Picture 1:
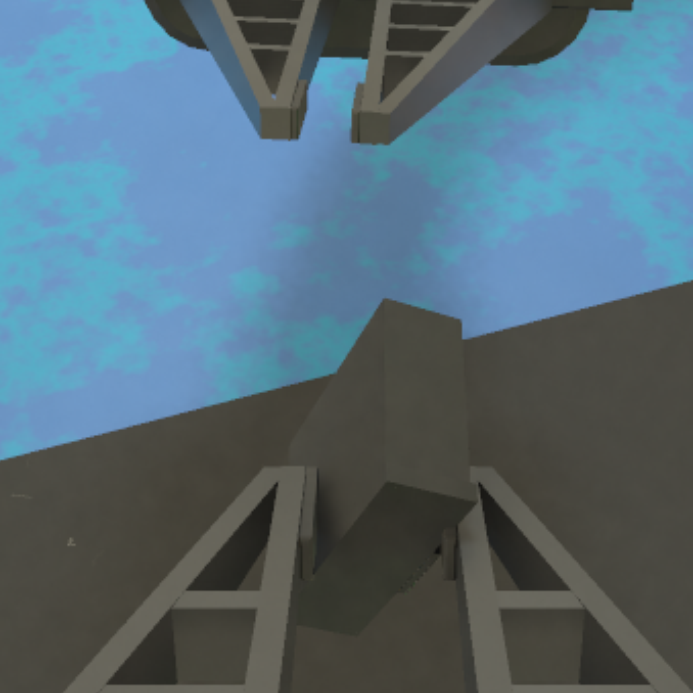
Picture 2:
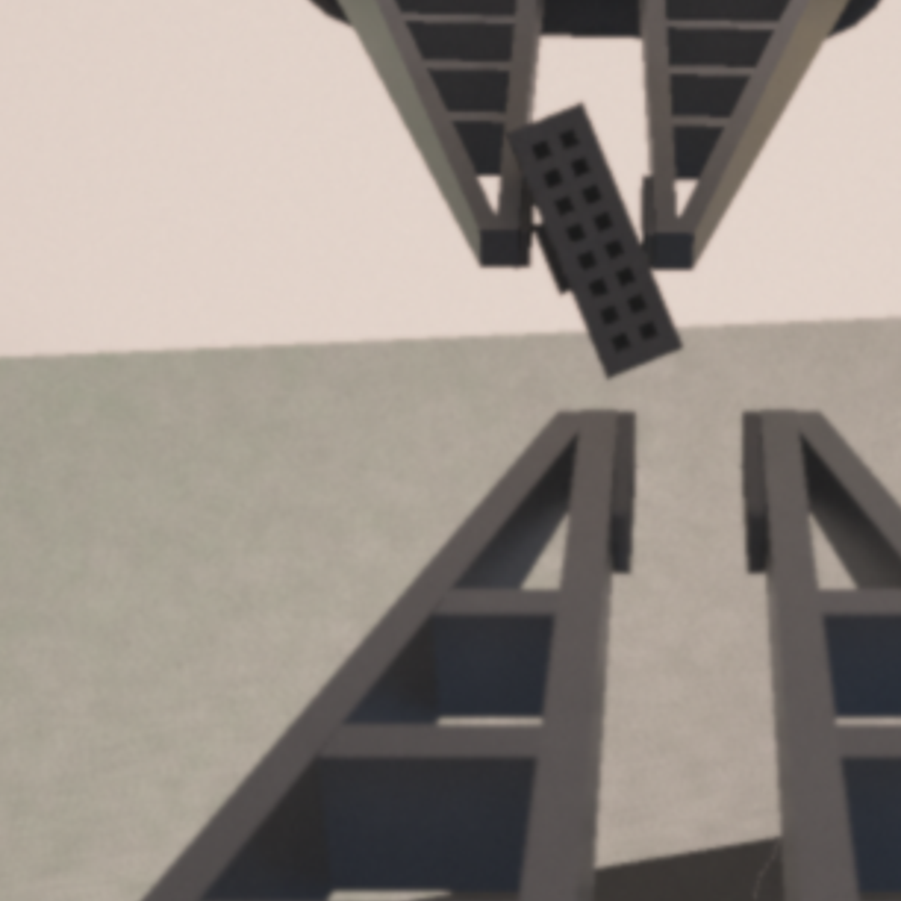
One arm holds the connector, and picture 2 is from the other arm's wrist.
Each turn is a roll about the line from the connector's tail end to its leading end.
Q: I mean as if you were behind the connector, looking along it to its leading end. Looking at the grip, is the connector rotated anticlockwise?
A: No

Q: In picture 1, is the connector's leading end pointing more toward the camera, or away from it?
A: Away

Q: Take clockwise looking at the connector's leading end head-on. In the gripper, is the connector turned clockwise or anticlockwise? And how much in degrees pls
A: Anticlockwise, 23 degrees
